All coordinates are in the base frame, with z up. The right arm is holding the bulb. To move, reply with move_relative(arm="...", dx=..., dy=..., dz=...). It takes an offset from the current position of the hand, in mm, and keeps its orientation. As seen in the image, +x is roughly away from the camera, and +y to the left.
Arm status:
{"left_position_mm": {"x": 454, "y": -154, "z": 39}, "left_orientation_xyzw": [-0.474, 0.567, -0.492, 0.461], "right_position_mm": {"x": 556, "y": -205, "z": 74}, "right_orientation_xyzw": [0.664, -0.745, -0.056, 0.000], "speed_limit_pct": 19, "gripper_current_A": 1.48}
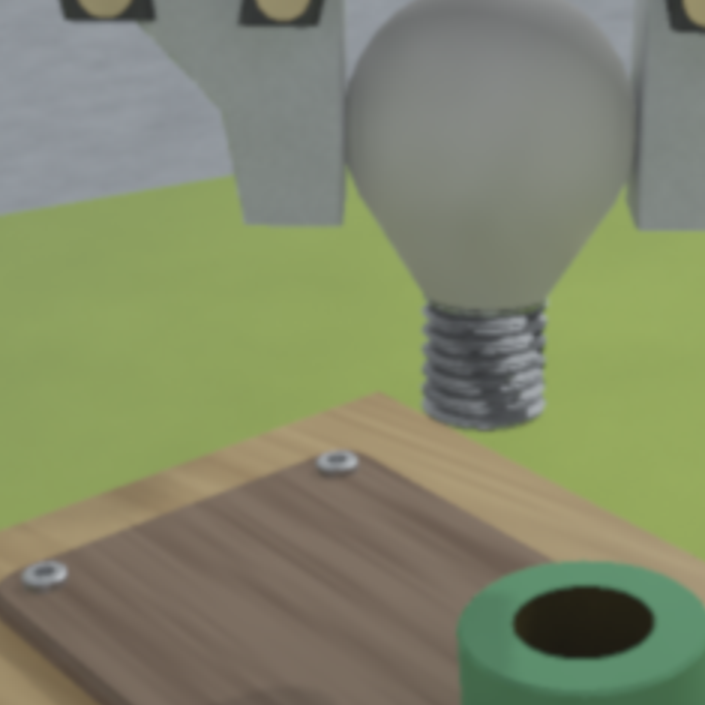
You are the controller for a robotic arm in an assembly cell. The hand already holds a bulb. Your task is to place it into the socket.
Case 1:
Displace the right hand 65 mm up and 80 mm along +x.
move_relative(arm="right", dx=80, dy=0, dz=65)
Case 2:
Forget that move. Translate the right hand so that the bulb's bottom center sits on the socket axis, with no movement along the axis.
move_relative(arm="right", dx=-22, dy=-5, dz=0)
